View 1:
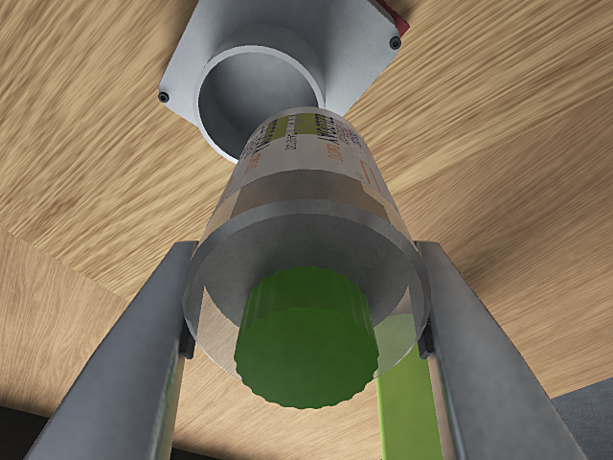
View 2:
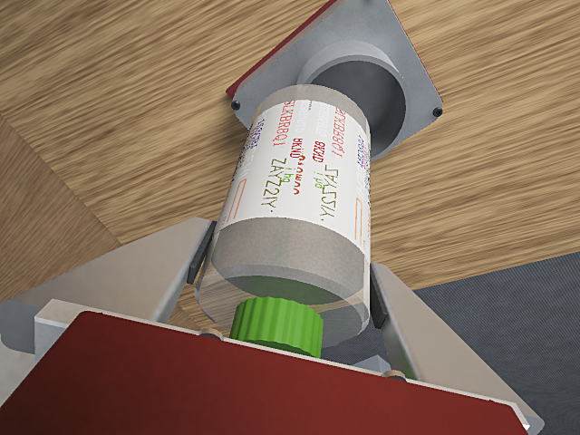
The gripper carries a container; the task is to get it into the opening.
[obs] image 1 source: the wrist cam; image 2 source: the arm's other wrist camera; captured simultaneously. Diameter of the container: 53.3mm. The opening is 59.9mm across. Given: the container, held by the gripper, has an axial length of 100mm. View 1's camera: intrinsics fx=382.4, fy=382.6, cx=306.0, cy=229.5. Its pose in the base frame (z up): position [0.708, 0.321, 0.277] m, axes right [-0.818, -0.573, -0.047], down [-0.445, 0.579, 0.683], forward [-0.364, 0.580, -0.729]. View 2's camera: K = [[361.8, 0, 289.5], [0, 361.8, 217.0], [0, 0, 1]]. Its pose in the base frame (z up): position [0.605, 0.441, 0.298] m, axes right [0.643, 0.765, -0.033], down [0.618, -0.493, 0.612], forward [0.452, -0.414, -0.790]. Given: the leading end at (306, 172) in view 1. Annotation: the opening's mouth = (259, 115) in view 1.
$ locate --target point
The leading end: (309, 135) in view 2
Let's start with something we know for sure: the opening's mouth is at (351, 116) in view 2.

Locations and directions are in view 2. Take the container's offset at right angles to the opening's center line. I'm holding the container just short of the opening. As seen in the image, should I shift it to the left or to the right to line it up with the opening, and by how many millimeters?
To the right, 21.8 mm

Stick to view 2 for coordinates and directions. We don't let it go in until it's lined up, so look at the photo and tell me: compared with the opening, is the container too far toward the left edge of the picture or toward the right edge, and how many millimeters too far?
Toward the left edge, 21.8 mm

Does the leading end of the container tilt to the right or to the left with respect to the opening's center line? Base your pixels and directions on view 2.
right

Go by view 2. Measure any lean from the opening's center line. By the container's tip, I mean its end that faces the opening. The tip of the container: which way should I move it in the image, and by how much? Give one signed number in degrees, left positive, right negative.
8.8°

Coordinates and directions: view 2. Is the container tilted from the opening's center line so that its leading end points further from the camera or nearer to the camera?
nearer

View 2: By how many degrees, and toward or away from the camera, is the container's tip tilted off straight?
11.6 degrees, toward the camera.

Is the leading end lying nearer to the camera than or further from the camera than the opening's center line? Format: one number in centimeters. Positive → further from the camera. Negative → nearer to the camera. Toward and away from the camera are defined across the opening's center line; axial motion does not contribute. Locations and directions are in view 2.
-1.36

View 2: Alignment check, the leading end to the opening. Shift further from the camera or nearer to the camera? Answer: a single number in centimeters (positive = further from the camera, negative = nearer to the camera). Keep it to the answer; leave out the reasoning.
1.36
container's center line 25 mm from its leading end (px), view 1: (306, 197)
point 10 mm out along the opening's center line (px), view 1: (256, 124)
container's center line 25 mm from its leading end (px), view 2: (303, 174)
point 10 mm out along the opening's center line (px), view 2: (353, 123)
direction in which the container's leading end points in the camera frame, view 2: [0.14, -0.77, 0.62]
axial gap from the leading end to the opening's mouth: 4.49 cm
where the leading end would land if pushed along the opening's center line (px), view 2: (309, 100)
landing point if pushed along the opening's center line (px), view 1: (310, 120)

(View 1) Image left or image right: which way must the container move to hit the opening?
Image left
